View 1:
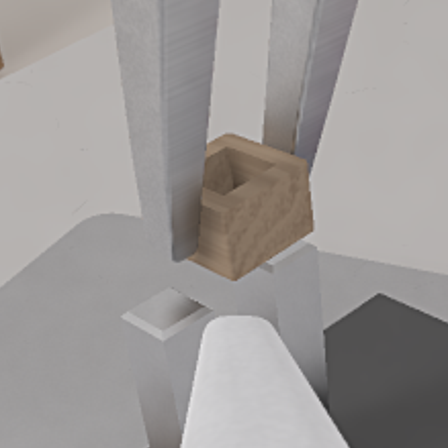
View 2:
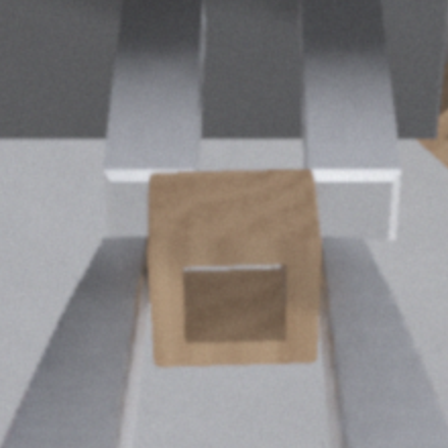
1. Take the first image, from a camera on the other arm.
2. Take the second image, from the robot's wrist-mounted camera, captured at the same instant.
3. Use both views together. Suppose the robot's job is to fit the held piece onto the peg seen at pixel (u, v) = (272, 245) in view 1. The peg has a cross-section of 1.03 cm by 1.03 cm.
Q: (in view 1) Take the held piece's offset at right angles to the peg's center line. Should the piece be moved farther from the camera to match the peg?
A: Yes
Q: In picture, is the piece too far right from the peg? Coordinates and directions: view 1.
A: No
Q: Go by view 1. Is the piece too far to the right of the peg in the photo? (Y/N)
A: N
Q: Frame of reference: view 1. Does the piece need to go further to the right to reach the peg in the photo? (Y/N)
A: Y
